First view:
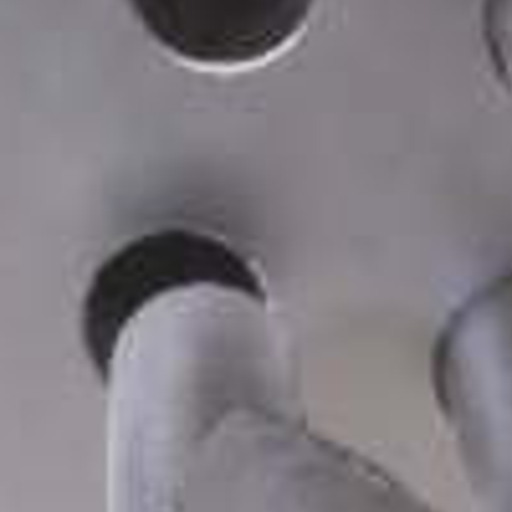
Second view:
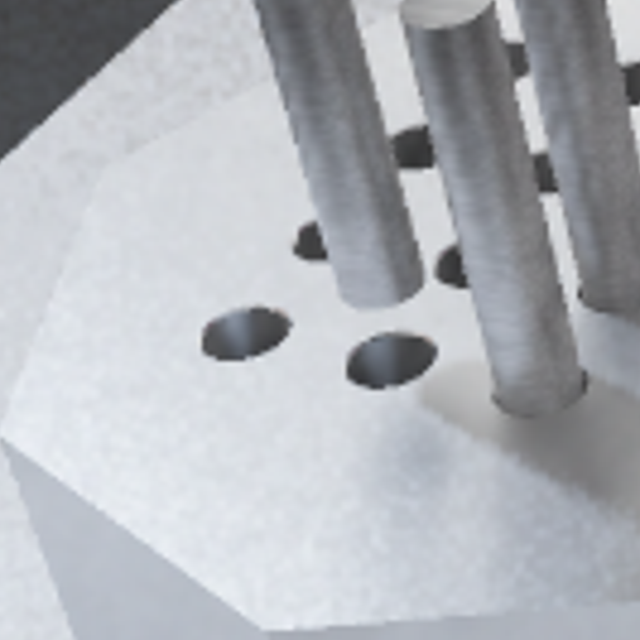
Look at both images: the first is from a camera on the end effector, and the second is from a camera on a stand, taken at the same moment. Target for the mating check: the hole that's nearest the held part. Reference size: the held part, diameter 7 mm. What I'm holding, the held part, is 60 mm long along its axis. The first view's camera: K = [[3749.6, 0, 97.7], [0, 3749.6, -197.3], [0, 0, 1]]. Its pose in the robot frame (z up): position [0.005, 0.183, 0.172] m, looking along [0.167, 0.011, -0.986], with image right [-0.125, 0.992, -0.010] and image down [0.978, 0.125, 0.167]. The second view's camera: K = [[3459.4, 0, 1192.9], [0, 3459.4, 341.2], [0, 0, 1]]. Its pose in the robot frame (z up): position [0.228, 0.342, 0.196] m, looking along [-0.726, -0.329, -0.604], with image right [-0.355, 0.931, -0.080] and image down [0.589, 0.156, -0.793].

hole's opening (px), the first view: [176, 322]
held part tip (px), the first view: [203, 375]
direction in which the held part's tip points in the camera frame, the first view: [0.01, -0.18, 0.98]
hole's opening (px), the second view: [390, 359]
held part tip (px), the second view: [382, 283]
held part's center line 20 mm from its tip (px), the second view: [323, 73]
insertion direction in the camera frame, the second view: [0.08, 0.79, 0.60]
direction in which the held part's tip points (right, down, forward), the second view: [0.08, 0.79, 0.61]
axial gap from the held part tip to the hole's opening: 0.74 cm
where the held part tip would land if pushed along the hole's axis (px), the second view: [403, 357]
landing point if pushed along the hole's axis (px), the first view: [200, 314]
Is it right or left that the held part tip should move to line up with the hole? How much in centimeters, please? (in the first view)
left, 0.10 cm
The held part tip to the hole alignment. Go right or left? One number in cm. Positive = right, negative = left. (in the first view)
-0.10
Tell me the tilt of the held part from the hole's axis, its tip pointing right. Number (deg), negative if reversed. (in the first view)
0
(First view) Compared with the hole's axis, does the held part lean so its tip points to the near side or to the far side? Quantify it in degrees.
0 deg
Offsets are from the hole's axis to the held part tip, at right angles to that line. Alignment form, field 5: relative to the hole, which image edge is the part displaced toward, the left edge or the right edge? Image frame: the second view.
Right edge
